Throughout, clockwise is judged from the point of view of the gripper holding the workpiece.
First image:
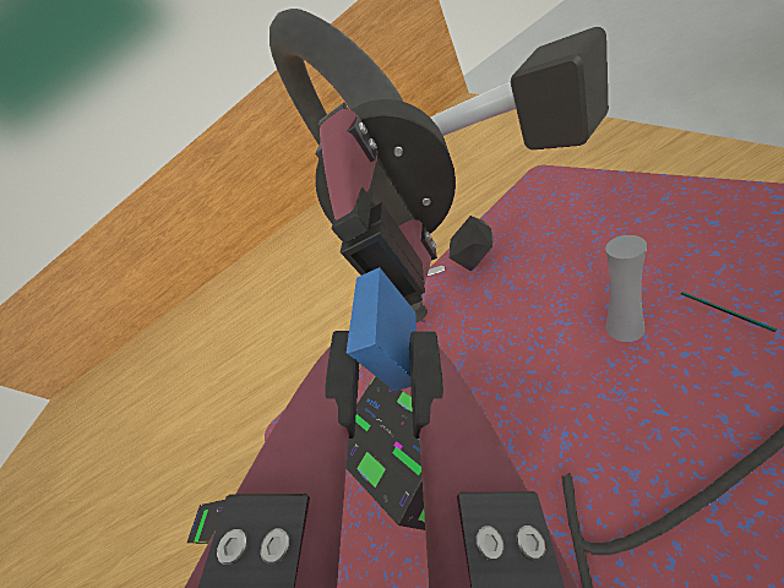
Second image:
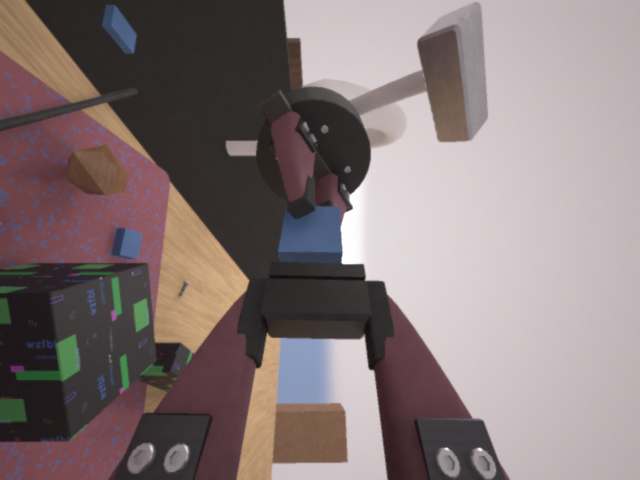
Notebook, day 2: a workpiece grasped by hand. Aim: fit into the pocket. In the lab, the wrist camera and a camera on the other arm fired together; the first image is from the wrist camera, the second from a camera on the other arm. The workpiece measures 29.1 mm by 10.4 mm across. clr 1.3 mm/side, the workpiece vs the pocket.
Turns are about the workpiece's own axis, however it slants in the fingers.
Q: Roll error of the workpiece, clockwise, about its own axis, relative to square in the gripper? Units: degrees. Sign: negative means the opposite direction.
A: -31

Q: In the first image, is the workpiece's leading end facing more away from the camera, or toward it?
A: Away

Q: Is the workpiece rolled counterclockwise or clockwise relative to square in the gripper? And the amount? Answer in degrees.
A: Counterclockwise, 31 degrees
